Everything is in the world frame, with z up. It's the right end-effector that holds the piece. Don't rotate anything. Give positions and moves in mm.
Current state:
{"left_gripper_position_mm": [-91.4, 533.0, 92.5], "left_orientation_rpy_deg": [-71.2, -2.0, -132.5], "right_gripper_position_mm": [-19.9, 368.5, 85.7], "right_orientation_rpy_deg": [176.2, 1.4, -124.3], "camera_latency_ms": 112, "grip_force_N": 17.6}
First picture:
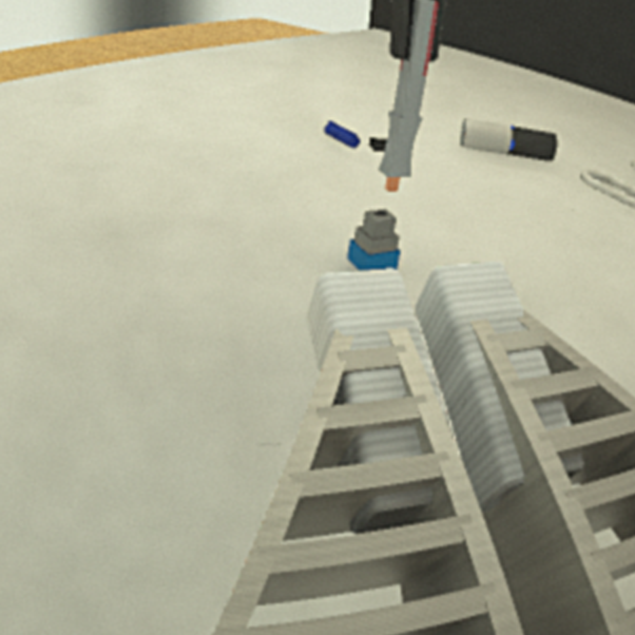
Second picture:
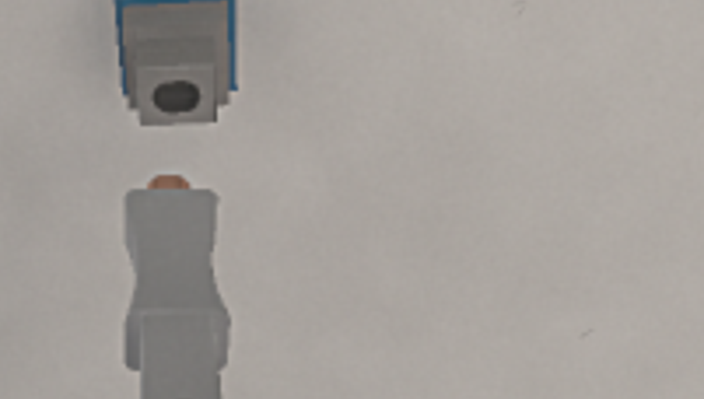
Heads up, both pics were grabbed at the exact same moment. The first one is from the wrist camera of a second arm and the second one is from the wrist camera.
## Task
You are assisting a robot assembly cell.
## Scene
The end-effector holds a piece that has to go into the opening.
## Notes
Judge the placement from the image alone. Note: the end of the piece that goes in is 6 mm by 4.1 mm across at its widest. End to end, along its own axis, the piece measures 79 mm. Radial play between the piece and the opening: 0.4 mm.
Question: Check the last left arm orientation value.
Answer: [-71.2, -2.0, -132.5]
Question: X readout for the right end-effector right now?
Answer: -19.9
